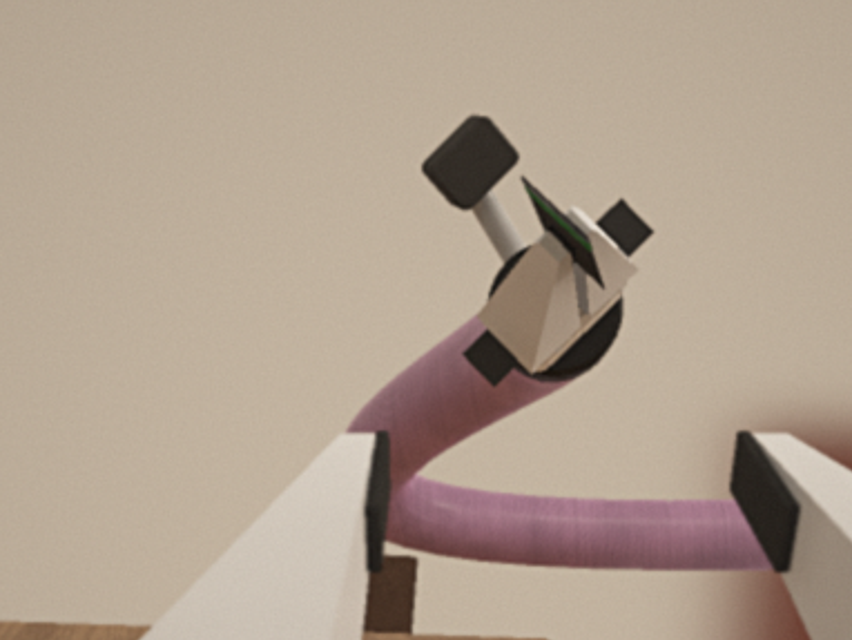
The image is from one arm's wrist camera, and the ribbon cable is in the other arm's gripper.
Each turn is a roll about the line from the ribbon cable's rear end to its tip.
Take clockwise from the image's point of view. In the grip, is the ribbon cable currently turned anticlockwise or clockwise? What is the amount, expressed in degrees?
0.0 deg
